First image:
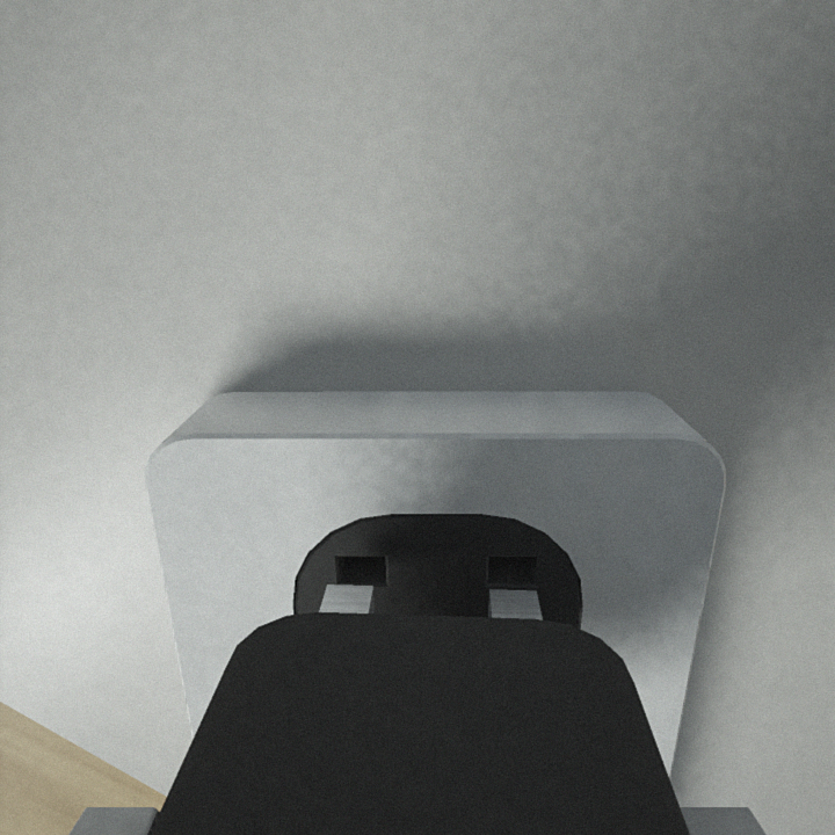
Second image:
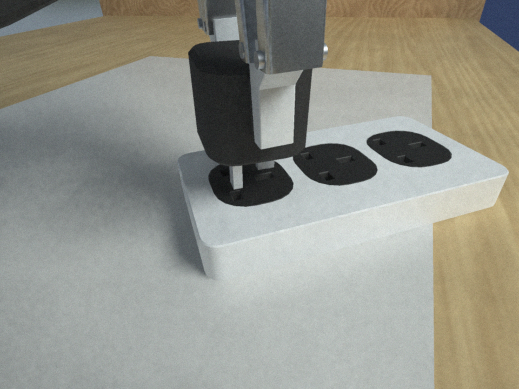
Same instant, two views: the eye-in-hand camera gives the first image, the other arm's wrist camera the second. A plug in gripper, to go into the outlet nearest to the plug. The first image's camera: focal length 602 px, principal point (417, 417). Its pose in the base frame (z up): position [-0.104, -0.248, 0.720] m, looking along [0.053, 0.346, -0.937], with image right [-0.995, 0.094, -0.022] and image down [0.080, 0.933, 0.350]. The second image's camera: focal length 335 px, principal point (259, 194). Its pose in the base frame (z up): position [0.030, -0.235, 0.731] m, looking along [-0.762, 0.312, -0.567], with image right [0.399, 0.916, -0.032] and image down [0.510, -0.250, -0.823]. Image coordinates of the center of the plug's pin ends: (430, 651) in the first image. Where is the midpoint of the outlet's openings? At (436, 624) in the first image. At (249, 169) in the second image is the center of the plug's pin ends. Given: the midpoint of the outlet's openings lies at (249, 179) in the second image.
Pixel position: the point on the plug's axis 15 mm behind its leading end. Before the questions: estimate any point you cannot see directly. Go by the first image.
(427, 743)
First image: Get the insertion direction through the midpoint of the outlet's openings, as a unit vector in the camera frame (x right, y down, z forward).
[0.02, -0.35, 0.94]
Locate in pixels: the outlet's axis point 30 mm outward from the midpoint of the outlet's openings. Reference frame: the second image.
(246, 120)
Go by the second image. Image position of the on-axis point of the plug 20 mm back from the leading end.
(249, 130)
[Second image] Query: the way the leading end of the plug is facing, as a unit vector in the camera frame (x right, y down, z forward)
[0.00, 0.81, 0.58]
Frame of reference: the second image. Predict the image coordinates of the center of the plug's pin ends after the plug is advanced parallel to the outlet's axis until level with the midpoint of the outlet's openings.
(250, 180)
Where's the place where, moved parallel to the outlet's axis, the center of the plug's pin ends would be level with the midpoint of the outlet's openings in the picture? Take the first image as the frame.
(430, 624)
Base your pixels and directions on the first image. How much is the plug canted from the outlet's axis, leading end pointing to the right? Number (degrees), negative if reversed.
1.6
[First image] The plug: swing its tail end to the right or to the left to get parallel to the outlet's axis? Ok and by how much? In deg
1.6 degrees right
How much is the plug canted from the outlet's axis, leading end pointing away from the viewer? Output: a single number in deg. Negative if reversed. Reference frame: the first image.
-1.4
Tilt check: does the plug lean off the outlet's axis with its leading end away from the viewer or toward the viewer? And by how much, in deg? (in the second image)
1.1 degrees away
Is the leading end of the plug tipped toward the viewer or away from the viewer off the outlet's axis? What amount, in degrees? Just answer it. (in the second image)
1.1 degrees away
